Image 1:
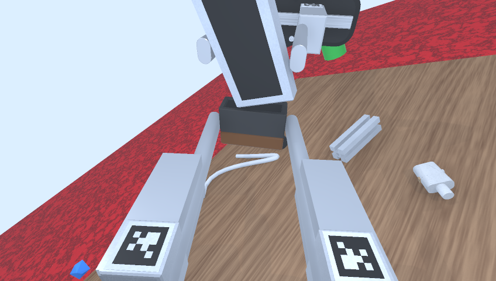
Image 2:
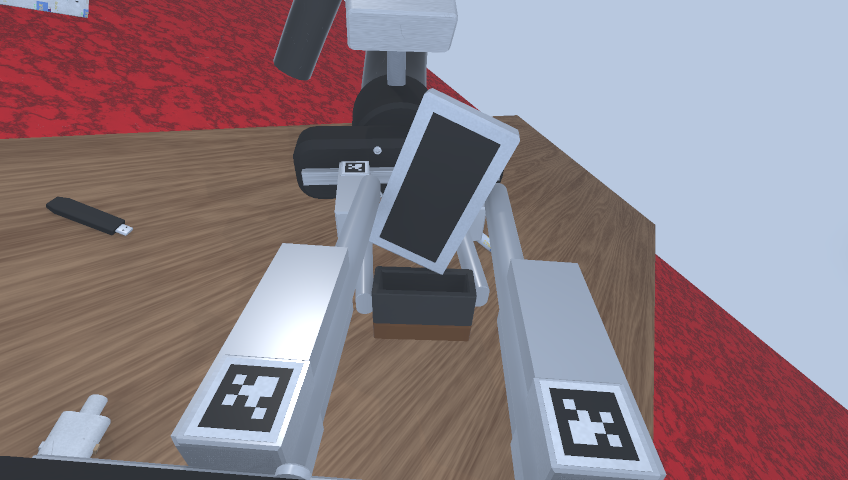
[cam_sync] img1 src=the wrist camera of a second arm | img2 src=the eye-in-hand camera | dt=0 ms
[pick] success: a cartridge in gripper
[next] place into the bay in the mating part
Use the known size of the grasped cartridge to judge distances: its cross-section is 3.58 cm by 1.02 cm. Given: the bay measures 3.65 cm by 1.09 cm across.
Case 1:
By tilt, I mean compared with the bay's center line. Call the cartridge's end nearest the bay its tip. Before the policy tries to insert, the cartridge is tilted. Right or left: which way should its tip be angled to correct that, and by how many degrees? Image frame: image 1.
Left, 20 degrees
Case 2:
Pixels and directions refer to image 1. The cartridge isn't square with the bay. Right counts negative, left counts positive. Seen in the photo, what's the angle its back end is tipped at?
20°
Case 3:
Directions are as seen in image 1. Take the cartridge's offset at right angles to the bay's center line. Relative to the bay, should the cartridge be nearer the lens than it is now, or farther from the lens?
Farther
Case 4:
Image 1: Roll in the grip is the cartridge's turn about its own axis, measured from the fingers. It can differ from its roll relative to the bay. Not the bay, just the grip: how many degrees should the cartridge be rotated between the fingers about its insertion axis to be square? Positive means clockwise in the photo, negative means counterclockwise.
-8°
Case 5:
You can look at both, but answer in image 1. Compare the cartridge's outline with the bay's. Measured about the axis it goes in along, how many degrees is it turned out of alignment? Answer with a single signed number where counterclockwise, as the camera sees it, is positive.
-11 degrees
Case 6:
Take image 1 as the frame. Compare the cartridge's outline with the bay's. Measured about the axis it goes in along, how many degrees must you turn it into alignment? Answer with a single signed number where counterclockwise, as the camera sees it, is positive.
+11 degrees
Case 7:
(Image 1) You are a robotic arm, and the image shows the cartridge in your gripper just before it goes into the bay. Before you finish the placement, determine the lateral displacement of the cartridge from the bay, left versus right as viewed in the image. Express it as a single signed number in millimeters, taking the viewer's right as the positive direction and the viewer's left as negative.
+8 mm
